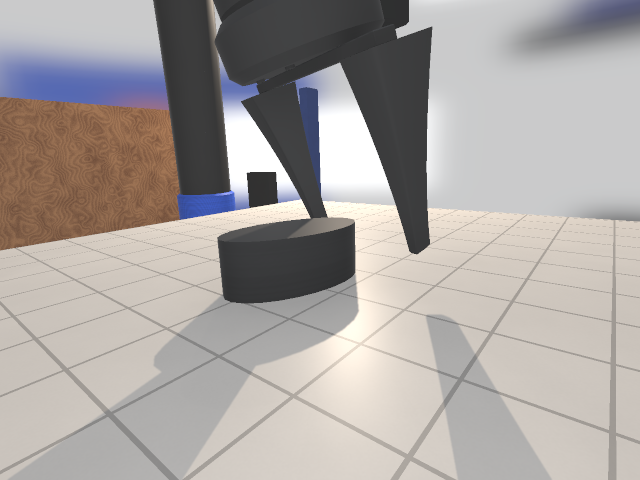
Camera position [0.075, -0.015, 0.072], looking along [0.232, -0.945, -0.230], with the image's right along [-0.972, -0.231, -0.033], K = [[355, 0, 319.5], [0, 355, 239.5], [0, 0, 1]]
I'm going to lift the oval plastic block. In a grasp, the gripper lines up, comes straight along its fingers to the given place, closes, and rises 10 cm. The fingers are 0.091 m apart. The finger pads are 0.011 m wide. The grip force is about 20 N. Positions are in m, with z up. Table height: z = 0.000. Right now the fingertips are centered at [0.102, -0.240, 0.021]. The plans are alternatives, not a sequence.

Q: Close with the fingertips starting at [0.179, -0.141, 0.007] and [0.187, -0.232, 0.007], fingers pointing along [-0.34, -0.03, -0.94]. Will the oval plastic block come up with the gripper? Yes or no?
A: No

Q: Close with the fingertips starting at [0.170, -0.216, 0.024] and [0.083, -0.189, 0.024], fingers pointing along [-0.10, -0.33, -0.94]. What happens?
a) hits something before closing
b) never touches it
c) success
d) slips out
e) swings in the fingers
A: c

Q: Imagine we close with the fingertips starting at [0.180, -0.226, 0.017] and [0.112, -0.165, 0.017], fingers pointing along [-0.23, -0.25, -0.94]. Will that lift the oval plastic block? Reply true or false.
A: true

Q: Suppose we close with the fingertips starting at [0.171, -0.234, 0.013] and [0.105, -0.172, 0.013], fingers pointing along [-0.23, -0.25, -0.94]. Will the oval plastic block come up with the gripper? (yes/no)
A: yes

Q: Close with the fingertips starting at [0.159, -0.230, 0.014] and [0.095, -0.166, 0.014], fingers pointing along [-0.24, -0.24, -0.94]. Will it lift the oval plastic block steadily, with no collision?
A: Yes
